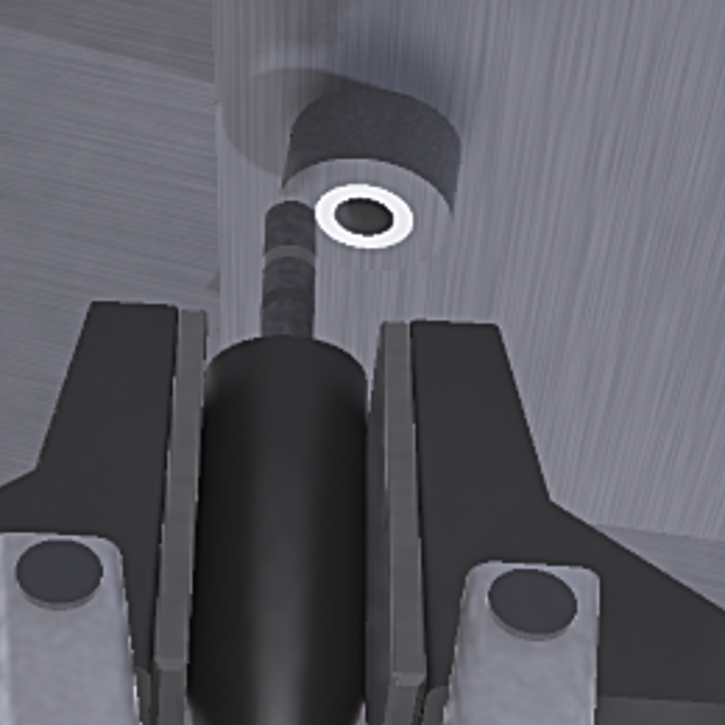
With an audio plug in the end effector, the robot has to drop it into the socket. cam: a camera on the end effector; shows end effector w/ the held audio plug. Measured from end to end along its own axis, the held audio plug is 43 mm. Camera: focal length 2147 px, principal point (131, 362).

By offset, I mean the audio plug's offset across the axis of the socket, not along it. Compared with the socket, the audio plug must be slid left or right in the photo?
Right
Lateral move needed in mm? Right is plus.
5 mm
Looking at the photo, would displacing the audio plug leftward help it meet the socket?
No
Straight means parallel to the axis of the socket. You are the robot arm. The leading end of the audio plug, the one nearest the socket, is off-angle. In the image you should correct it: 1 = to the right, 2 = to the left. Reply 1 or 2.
1
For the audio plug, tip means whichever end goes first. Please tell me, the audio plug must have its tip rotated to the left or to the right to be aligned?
To the right.
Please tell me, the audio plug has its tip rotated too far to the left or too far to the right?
Too far to the left.
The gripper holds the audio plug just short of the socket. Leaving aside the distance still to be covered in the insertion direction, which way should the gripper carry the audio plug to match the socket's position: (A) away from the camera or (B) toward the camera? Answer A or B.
A
